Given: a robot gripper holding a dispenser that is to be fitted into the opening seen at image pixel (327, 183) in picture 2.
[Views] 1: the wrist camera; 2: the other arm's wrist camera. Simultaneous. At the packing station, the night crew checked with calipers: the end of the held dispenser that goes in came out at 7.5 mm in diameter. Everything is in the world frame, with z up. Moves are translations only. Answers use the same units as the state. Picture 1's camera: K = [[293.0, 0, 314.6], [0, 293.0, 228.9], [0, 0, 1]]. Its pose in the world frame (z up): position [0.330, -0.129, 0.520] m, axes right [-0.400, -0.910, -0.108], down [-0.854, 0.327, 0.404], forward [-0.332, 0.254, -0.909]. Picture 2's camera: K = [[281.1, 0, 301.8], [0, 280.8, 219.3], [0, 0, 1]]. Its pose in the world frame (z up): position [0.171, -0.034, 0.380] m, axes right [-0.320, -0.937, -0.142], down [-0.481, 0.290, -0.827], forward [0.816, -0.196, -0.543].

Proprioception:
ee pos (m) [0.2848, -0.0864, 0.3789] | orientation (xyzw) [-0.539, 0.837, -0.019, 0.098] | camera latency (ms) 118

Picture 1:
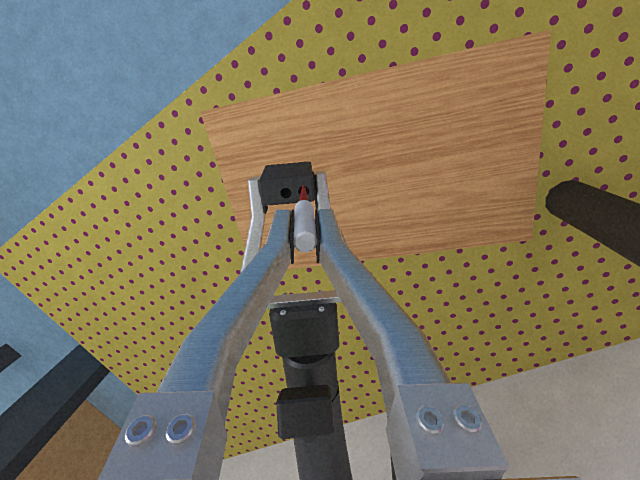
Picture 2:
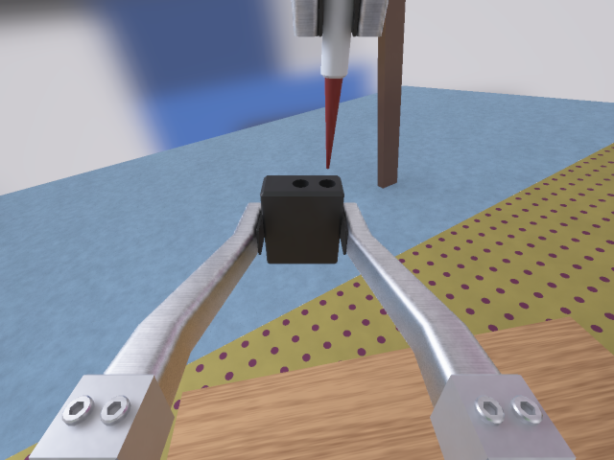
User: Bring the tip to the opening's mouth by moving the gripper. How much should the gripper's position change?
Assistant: [-0.0049, 0.0029, -0.0054]
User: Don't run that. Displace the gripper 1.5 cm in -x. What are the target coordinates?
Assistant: [0.2698, -0.0864, 0.3789]
